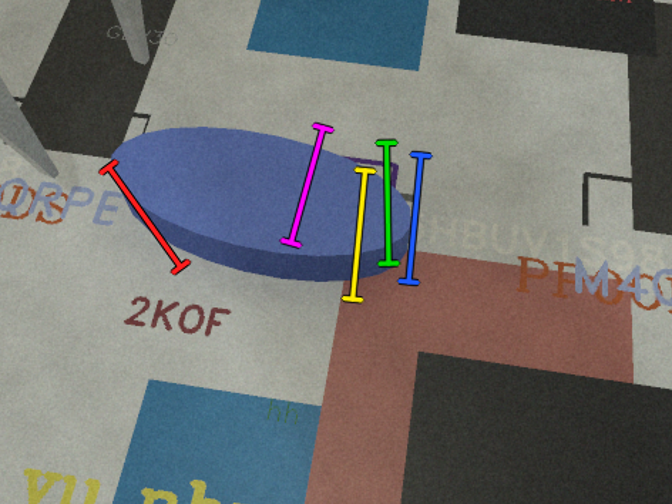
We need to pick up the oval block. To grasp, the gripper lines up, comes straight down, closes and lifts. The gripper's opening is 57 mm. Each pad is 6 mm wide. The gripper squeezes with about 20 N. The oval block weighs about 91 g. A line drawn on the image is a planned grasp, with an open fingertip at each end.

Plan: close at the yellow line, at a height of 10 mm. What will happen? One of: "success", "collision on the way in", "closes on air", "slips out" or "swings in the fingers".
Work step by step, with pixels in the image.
Open fingertips: (352, 299) and (365, 170)
Way in: clear.
The fingers overlap it by 11 mm from their tips.
Width at the pads: 39 mm
Once gripped, the pads press on it about 20° from head-on.
Weight: about 91 g
Center of mass: (260, 203), 40 mm horizontally from the middle of where it's gripped
The pads can hold that.
Answer: success
